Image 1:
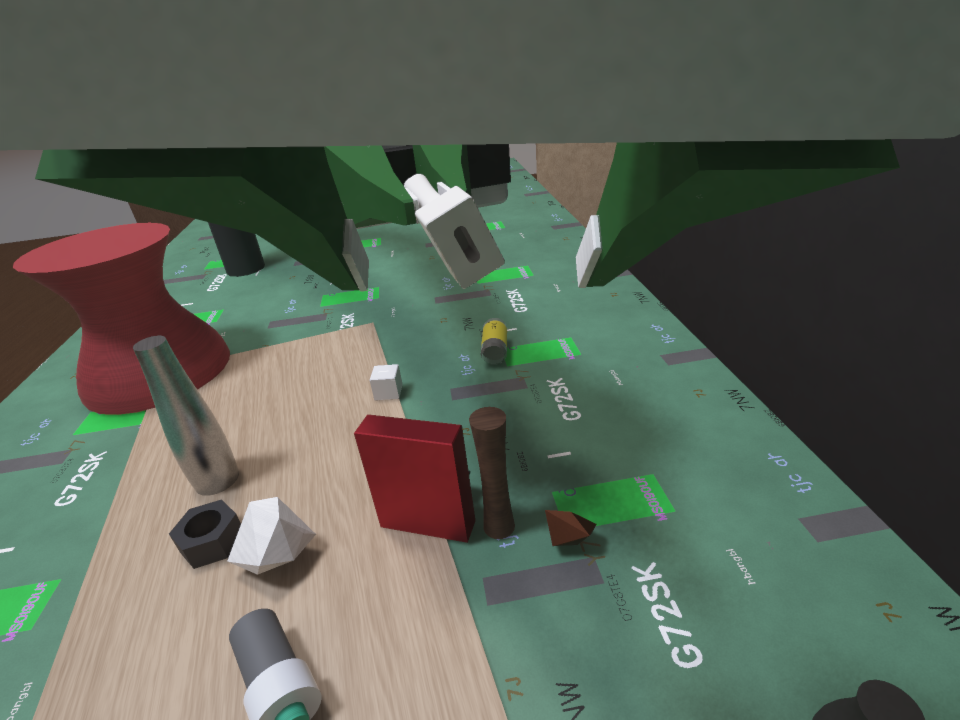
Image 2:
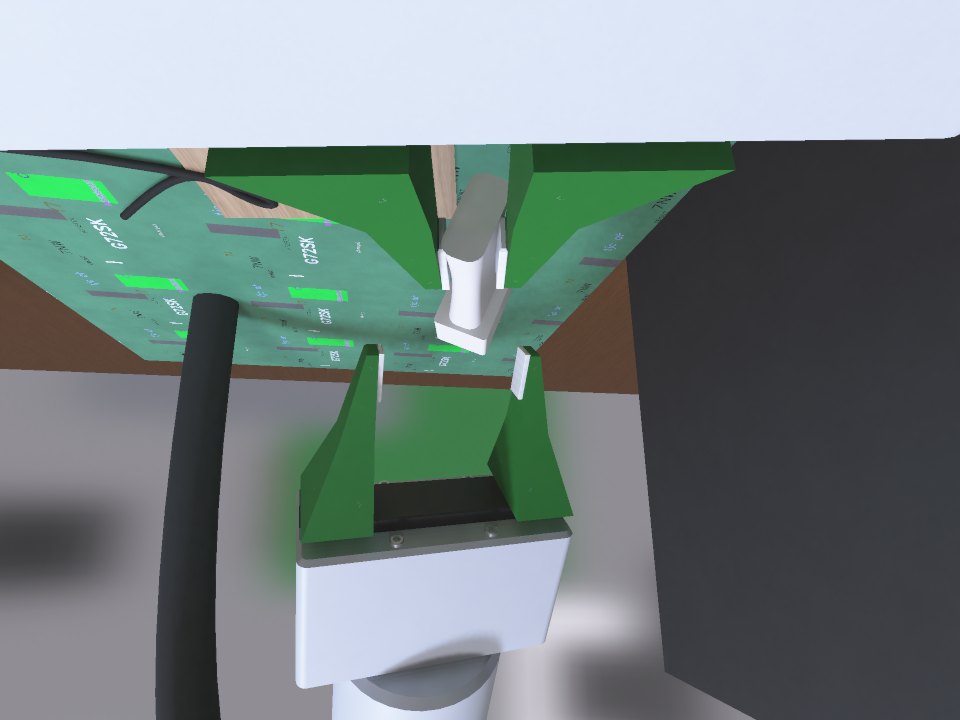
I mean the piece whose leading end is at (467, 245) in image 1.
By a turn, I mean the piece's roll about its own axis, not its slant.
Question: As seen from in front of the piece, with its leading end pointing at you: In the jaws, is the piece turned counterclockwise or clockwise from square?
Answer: counterclockwise
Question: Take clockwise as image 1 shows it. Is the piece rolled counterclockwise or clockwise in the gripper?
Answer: counterclockwise
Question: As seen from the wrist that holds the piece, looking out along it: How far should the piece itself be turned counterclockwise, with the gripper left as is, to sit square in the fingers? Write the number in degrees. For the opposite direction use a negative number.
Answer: +23
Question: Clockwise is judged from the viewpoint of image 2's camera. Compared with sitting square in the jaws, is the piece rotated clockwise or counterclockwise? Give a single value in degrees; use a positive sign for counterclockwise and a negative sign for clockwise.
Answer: -23
